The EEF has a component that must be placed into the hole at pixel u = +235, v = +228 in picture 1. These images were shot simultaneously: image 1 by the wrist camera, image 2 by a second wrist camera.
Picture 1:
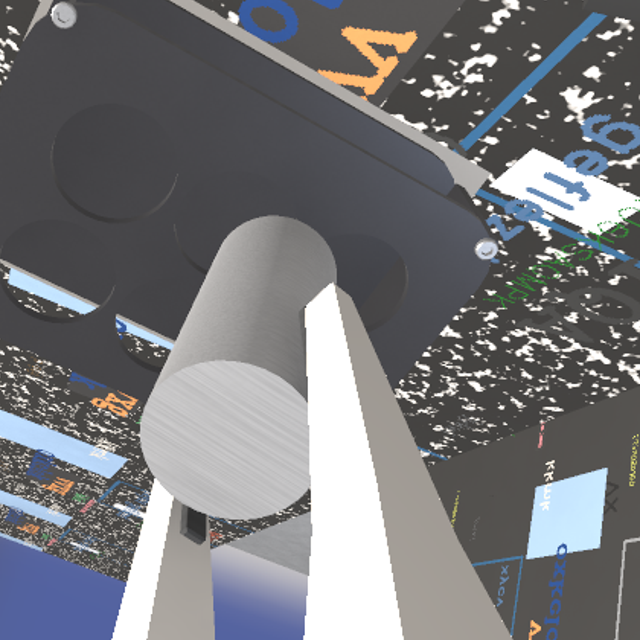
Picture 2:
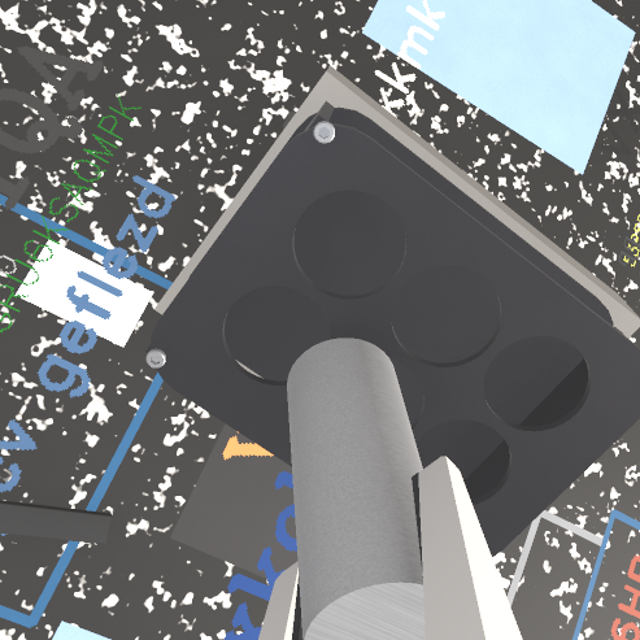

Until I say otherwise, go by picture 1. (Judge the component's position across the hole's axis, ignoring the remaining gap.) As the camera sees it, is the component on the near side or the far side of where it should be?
the far side
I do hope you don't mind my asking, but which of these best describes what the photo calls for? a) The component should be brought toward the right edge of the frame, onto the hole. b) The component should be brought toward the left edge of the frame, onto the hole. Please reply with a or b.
b
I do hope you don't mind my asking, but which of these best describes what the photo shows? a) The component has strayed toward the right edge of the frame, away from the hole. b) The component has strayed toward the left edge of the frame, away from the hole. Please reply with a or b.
a
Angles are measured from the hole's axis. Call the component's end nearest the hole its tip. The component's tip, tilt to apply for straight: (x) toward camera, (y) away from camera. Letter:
x
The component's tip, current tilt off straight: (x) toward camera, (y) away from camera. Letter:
y
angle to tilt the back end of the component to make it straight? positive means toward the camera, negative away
-8.7°
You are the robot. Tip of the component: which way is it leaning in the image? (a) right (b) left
a
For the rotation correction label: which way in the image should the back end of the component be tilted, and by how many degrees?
Right, 8.2°
